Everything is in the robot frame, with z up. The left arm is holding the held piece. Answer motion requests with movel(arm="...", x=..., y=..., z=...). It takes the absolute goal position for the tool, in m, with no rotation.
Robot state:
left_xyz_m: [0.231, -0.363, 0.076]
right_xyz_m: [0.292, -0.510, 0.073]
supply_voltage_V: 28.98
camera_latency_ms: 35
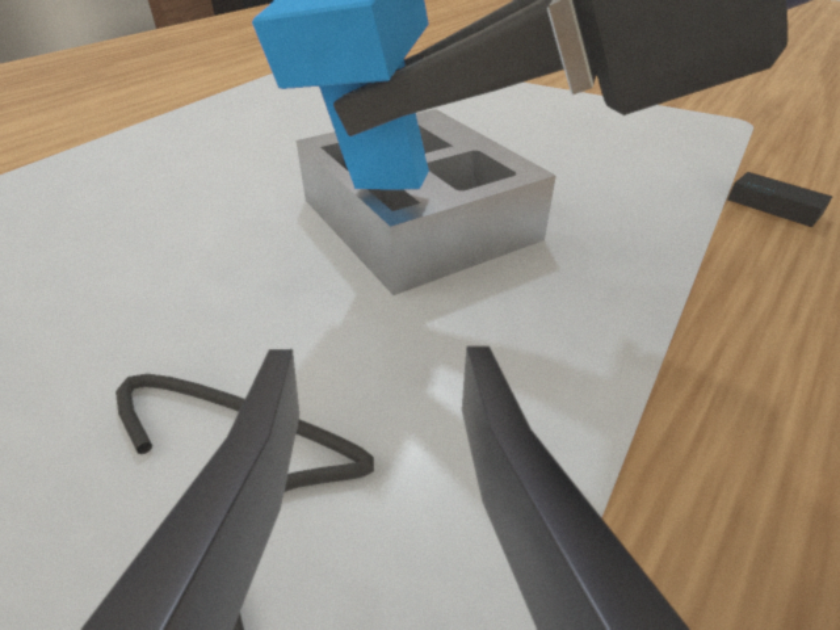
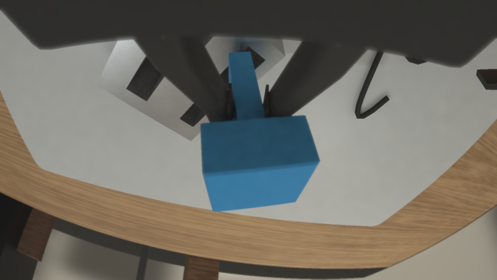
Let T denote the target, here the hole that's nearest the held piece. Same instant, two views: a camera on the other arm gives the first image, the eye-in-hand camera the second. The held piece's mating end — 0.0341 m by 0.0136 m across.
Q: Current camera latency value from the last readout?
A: 35 ms
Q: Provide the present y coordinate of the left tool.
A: -0.363 m
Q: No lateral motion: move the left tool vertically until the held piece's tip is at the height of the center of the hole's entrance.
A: movel(arm="left", x=0.231, y=-0.363, z=0.071)
